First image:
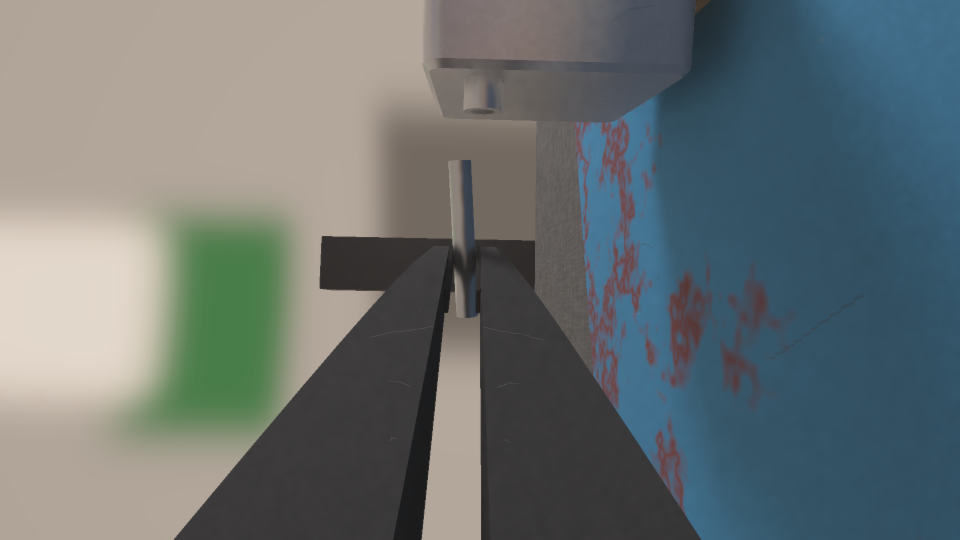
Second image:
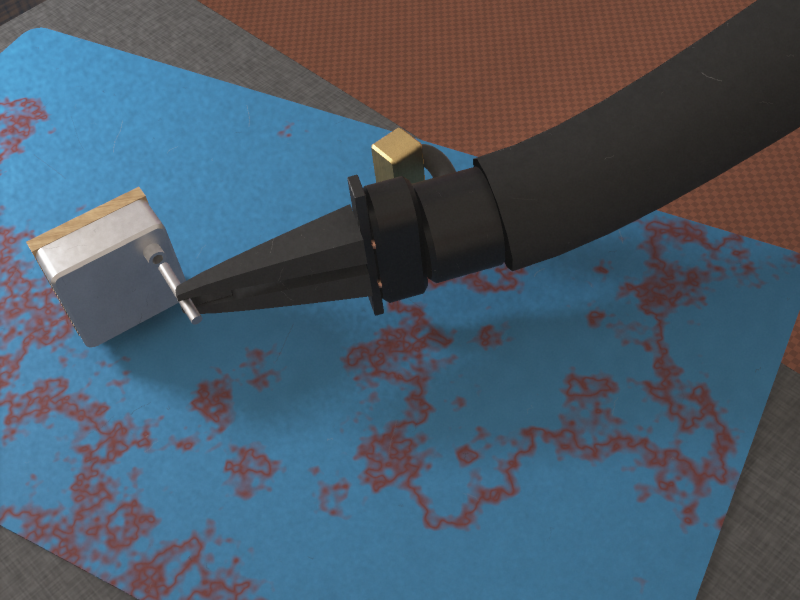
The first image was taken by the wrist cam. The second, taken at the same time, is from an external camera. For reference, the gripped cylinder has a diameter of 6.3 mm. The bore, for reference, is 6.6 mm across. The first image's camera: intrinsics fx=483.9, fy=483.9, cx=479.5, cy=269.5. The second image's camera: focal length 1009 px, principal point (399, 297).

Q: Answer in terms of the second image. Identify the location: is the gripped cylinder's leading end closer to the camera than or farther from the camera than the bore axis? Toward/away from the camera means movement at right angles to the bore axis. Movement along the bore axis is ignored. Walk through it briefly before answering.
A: The second image: tip at (163, 266), bore at (157, 259)
The first image: tip at (459, 160), bore at (483, 111)
Let g be the gap along the axis, d the offset away from the second image's camera, and s the offset to the right in the second image
s ≈ 0.5 mm
In the second image it looks 5.3 mm out along the axis: 0.72 g + 0.69 d = 5.3
In the first image it looks -6.2 mm across the axis (right is positive): 0.99 d - 0.13 s = -6.2
Solving: g = 13.3 mm, d = -6.2 mm
Answer: Closer
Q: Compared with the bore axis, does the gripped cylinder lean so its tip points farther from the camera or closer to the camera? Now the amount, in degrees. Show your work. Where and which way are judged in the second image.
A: If it were straight, the gripped cylinder would be seen about 47° from end-on
It's seen about 50° from end-on
Its tail end leans 50 - 47 = 3° farther from the camera, so its tip points closer to the camera
Answer: Closer, 3°
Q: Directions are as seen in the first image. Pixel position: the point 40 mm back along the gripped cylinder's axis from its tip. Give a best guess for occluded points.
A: (466, 302)
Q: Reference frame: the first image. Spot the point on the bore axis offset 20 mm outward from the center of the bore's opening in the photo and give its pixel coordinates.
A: (481, 186)
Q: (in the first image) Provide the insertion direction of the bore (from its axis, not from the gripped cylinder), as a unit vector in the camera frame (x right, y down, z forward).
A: [0.02, -0.99, -0.12]
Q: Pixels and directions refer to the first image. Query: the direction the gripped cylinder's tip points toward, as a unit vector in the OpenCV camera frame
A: [-0.04, -0.99, -0.15]
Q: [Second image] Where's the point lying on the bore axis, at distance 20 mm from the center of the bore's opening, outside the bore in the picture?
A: (172, 280)
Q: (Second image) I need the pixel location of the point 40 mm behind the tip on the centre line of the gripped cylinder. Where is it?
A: (193, 315)
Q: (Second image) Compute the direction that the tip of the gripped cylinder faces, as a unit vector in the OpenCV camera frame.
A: [-0.53, -0.68, 0.51]
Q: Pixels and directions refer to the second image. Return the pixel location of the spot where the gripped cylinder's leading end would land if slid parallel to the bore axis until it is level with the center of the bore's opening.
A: (154, 252)
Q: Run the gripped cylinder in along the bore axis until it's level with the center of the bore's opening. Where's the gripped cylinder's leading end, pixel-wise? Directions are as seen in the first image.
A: (460, 111)
